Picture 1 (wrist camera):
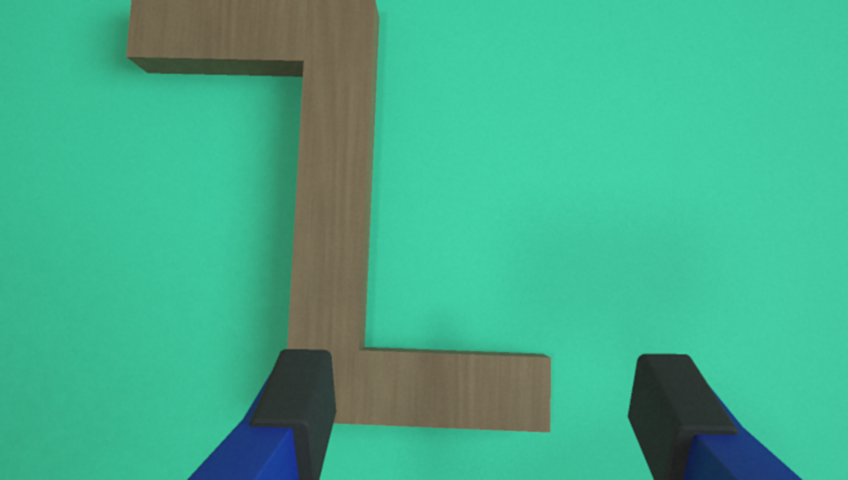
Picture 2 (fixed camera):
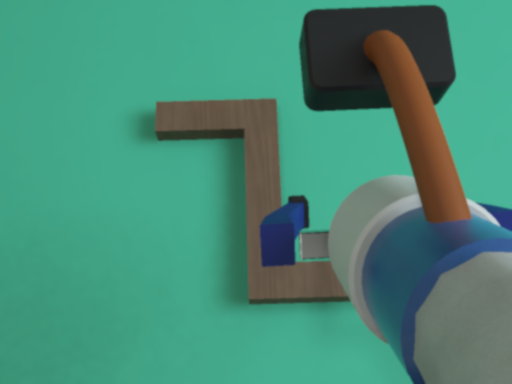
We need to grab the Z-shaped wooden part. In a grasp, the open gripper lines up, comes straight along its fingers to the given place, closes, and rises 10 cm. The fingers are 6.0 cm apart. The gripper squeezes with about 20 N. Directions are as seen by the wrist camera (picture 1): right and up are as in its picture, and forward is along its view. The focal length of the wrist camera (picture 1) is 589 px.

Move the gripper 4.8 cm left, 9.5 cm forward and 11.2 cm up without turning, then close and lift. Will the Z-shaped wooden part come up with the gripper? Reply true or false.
false

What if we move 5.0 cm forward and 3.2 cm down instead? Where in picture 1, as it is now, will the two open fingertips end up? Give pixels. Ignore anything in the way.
[360, 451] and [570, 455]

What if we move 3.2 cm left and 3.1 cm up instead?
[177, 230] and [471, 232]

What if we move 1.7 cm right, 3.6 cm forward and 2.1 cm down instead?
[417, 427] and [645, 431]

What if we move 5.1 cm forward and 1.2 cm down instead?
[361, 381] and [568, 384]

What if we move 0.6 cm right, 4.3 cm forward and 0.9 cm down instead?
[379, 375] and [597, 378]

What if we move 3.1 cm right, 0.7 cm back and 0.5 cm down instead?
[488, 416] and [808, 421]

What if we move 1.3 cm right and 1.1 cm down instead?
[398, 437] and [695, 442]

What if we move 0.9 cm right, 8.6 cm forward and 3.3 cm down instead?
[396, 417] and [569, 420]
